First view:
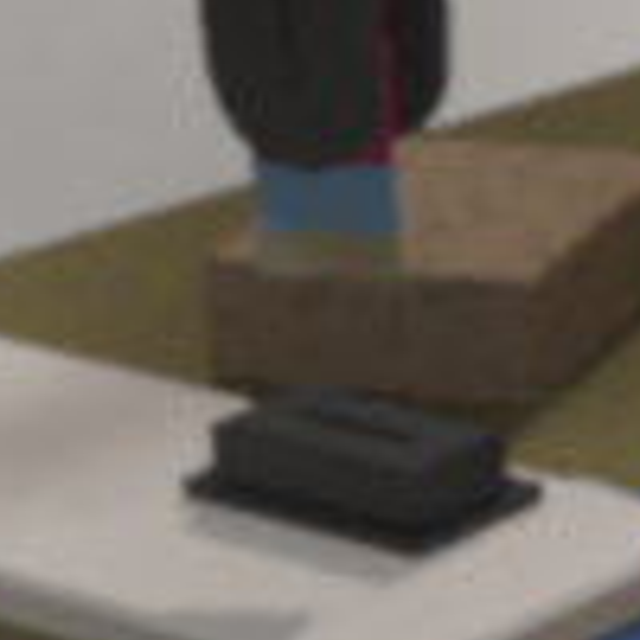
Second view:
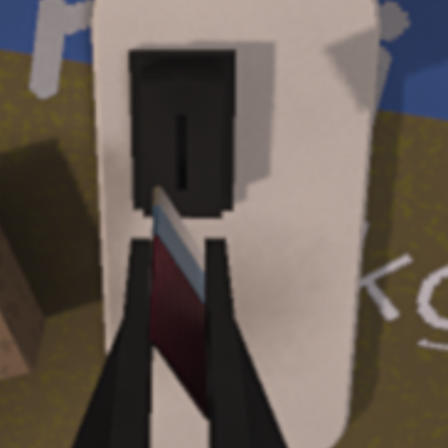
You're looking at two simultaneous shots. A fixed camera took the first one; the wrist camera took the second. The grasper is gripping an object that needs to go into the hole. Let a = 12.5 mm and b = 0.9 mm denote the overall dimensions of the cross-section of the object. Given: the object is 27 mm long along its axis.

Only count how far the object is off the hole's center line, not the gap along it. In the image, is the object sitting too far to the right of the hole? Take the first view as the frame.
No

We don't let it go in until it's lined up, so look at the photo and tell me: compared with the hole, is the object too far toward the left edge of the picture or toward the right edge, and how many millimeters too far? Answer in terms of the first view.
Toward the left edge, 1.3 mm

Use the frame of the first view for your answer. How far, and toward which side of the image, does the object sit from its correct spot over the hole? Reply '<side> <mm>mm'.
left 1.3mm

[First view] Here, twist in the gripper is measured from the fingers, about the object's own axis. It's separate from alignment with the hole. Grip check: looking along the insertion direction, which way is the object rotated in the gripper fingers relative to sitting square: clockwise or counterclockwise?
Counterclockwise

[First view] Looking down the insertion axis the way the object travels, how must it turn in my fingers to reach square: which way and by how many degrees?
Clockwise, 28.7 degrees

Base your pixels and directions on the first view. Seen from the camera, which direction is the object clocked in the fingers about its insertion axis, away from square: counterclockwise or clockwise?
counterclockwise

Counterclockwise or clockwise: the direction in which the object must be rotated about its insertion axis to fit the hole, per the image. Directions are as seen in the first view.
clockwise

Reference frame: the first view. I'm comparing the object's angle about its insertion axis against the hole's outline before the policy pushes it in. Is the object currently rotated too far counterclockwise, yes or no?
Yes.

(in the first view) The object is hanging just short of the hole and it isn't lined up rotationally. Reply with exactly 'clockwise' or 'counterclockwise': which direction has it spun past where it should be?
counterclockwise

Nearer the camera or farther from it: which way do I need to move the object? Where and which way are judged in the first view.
Nearer the camera.

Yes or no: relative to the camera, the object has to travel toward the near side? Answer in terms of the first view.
Yes
